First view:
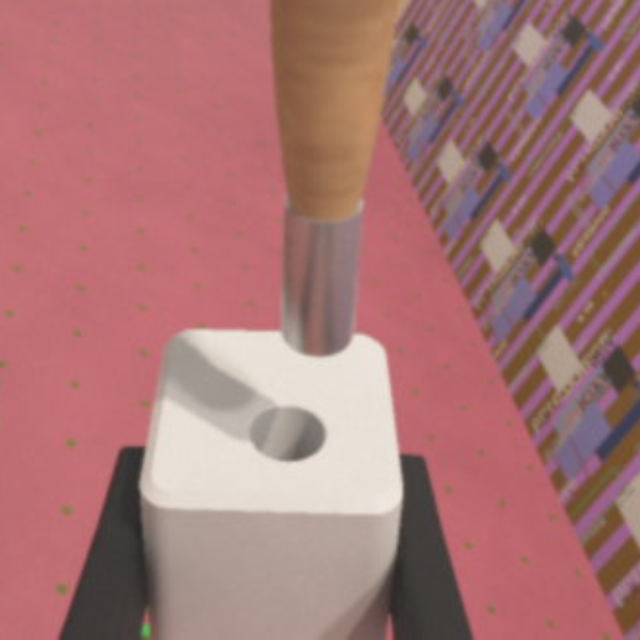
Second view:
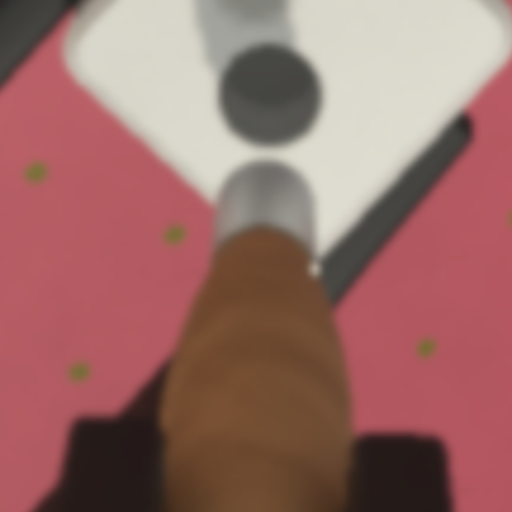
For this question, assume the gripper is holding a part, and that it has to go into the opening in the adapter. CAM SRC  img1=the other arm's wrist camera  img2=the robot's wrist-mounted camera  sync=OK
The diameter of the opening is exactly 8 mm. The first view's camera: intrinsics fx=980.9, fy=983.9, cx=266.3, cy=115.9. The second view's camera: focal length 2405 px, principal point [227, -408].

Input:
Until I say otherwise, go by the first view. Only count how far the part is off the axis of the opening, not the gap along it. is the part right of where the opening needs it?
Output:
yes

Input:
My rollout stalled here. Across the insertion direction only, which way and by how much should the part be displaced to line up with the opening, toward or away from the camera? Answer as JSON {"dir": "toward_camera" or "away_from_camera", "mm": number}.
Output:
{"dir": "away_from_camera", "mm": 2.8}

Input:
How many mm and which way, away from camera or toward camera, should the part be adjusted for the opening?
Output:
2.8 mm away from the camera.

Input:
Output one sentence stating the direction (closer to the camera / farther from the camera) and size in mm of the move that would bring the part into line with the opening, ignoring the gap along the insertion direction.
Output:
Move it 2.8 mm farther from the camera.
